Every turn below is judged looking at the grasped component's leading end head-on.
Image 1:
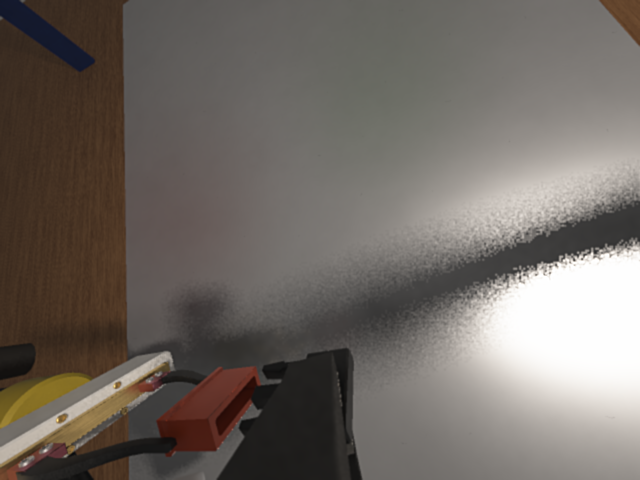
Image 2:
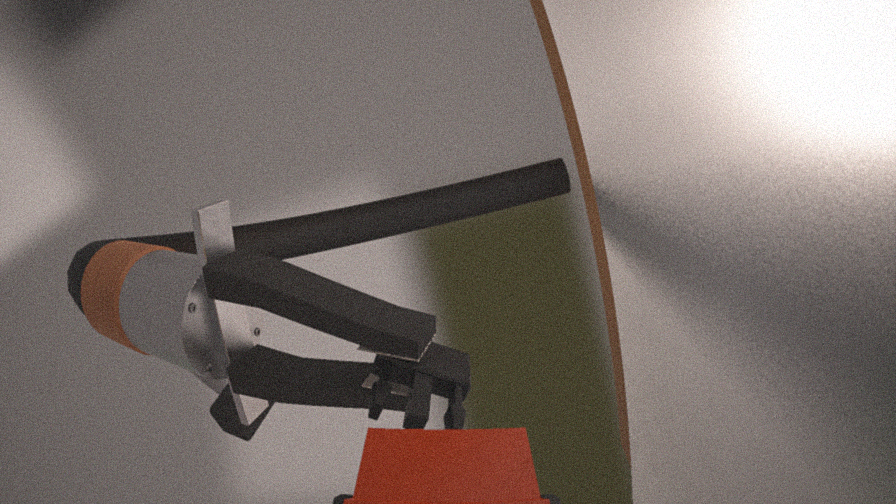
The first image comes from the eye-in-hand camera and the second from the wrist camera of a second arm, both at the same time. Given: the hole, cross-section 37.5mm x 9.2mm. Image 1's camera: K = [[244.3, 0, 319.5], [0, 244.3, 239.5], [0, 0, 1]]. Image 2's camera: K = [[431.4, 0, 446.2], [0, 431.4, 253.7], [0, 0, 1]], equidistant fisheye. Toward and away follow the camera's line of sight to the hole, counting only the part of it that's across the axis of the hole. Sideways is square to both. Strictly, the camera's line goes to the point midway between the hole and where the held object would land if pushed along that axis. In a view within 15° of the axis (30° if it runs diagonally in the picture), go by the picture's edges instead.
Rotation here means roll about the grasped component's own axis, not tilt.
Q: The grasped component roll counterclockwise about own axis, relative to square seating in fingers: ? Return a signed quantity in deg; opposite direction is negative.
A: -20.5
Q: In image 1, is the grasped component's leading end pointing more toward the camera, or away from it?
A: away
